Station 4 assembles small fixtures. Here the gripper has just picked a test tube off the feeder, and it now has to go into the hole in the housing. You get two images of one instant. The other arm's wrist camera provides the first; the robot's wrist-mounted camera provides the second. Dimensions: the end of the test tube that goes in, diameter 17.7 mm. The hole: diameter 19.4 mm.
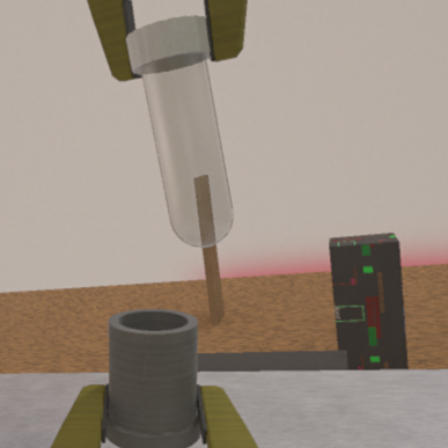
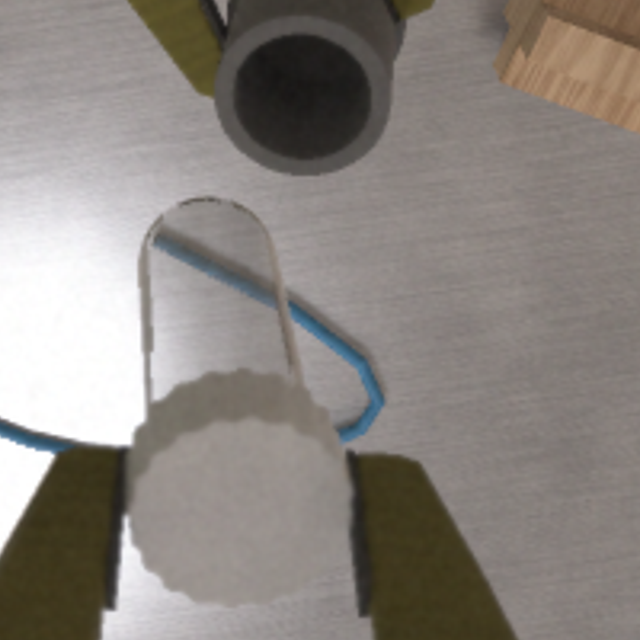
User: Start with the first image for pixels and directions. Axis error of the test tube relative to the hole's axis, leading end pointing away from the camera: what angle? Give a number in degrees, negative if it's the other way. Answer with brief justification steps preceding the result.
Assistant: If it were straight, the test tube would be seen about 81° from end-on
It's seen about 82° from end-on
Its tail end leans 82 - 81 = 1° further from the camera, so its leading end points nearer to the camera
Answer: -1

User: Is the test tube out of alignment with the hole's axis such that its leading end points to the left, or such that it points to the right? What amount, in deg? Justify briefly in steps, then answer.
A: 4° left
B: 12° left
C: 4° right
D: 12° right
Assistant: Leading end at [207, 246]
50 mm back along its center line: [173, 63]
If it were straight, that would be at [211, 58]
The difference has a component of 38.0 px to the left
At about 3.8 px/mm, that's 38.0 / 3.8 = 10.0 mm
Its tail end leans asin(10.0 / 50) = 12° that way, so its leading end points to the right
Answer: D

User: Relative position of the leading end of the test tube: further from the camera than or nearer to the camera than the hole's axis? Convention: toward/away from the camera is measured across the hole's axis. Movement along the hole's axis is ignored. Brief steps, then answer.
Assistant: The first image: leading end at [207, 246], hole at [153, 320]
The second image: leading end at [203, 234], hole at [301, 97]
Let g be the gap along the axis, d the offset away from the first image's camera, and s the offset to the right in the first image
s ≈ 14.6 mm
In the first image it looks 20.6 mm out along the axis: 0.96 g + 0.28 d - 0.01 s = 20.6
In the second image it looks 19.9 mm out along the axis: 0.44 g + 0.77 d + 0.47 s = 19.9
Solving: g = 20.0 mm, d = 5.5 mm
Answer: Further
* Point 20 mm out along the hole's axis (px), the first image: [153, 248]
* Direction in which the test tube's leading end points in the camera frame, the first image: [0.20, 0.97, 0.12]
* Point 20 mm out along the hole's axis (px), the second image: [289, 165]
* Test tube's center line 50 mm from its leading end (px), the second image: [233, 461]
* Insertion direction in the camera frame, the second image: [0.12, -0.41, 0.90]
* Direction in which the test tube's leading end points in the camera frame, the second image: [-0.07, -0.36, 0.93]
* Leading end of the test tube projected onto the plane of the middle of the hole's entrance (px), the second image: [222, 162]
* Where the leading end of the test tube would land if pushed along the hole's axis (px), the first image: [205, 316]
